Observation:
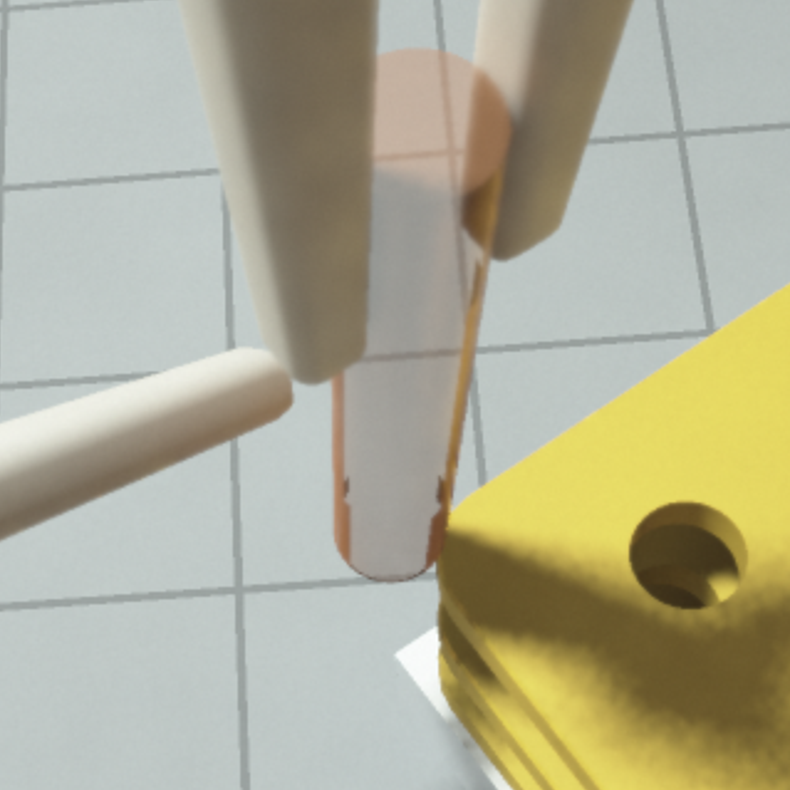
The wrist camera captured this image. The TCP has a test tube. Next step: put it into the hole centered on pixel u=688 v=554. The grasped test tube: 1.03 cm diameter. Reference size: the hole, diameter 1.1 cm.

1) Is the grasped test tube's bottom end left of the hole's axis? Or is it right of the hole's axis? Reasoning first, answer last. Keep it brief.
Tip at x=389, y=533, hole at x=688, y=554
Gap along the axis ≈ 7.0 mm
Pushed straight in, it lands at x=392, y=563
Its miss has a component of 292.6 px left
Scale that way ≈ 10.72 px/mm
Offset = 292.6 / 10.72 = 27.3 mm
Final answer: left

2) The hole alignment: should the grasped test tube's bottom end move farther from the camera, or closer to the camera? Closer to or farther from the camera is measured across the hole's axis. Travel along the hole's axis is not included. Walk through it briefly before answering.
Tip at x=389, y=533, hole at x=688, y=554
Gap along the axis ≈ 7.0 mm
Pushed straight in, it lands at x=392, y=563
Its miss has a component of 44.4 px closer to the camera
Scale that way ≈ 9.78 px/mm
Offset = 44.4 / 9.78 = 4.5 mm
Final answer: farther

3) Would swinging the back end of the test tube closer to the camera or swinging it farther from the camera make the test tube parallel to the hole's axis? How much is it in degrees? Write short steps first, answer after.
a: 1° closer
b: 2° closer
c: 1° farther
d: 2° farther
Tip at x=389, y=533
50 mm back along its center line: x=410, y=241
If it were straight, that would be at x=364, y=210
The difference has a component of 24.8 px closer to the camera
At about 13.54 px/mm, that's 24.8 / 13.54 = 1.8 mm
Its back end leans asin(1.8 / 50) = 2° that way, so its tip points farther from the camera
Final answer: d

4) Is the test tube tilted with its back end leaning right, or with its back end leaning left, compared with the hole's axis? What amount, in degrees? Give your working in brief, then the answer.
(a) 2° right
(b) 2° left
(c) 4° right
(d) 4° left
Tip at x=389, y=533
50 mm back along its center line: x=410, y=241
If it were straight, that would be at x=364, y=210
The difference has a component of 50.5 px right
At about 15.78 px/mm, that's 50.5 / 15.78 = 3.2 mm
Its back end leans asin(3.2 / 50) = 4° that way, so its tip points left
Final answer: c

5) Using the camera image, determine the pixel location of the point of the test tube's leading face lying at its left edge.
x=339, y=525

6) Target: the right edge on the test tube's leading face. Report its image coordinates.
x=440, y=540

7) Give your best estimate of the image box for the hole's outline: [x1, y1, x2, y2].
[628, 501, 747, 609]

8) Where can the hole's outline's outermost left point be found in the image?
x=629, y=547
